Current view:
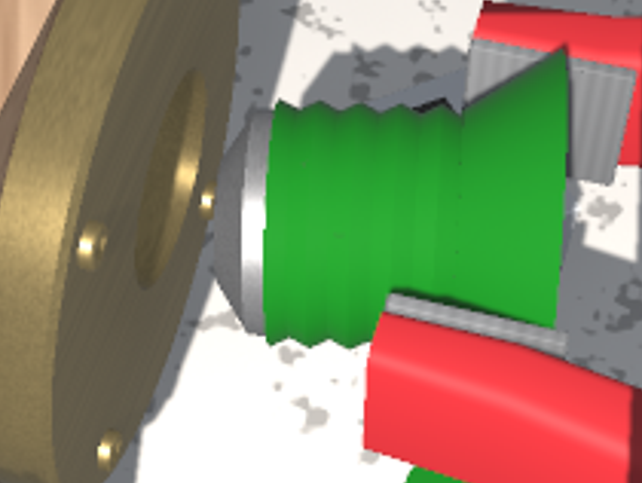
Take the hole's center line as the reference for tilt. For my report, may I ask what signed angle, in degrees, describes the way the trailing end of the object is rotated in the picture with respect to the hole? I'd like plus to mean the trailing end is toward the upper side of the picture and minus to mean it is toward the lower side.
+12°
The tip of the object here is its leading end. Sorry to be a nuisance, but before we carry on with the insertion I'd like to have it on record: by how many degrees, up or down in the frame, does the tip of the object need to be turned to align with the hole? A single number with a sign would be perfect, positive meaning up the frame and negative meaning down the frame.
+12°
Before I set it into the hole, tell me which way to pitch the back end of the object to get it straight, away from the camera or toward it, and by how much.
Toward the camera by 4°
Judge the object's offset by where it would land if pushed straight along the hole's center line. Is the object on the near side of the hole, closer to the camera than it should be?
Yes
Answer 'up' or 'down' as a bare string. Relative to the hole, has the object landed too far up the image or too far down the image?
down
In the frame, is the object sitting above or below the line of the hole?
Below
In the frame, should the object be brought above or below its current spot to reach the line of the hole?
Above
